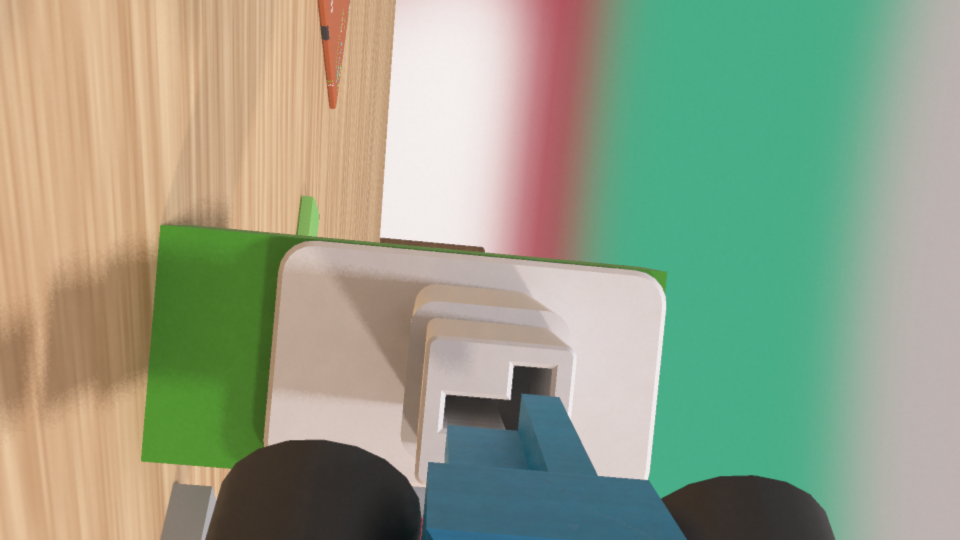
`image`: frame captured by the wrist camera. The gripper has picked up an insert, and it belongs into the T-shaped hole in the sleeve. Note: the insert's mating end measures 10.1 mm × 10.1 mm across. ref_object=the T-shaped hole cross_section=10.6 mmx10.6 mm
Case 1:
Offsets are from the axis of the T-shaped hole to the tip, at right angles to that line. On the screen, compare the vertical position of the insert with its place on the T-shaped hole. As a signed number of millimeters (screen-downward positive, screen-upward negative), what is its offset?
+1 mm
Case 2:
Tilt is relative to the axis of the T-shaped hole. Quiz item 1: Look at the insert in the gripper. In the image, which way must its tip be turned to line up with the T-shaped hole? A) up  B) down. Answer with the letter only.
B
